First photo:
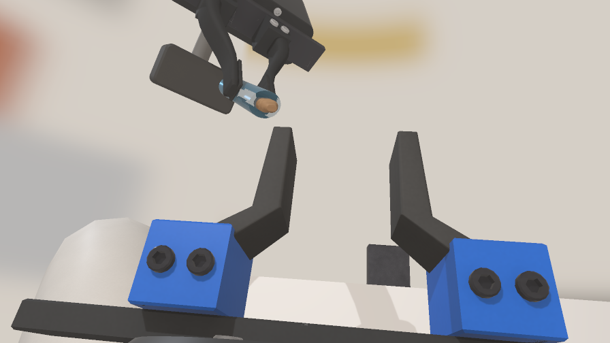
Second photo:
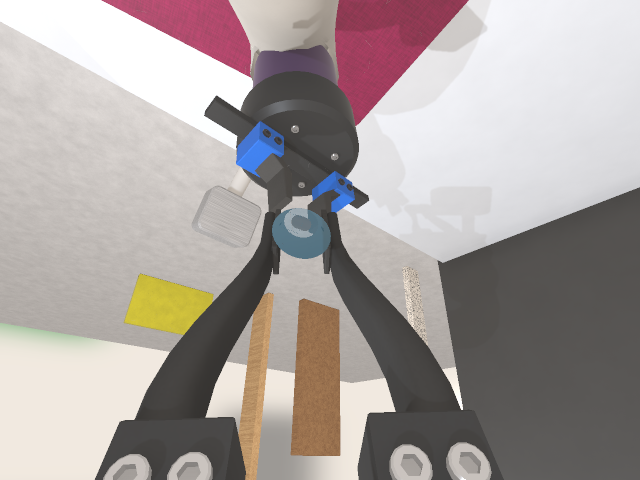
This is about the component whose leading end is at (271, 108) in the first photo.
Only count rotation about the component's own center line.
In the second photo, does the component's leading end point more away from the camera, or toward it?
Away
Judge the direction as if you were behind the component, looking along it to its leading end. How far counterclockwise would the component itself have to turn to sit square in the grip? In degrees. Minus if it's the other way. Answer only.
21
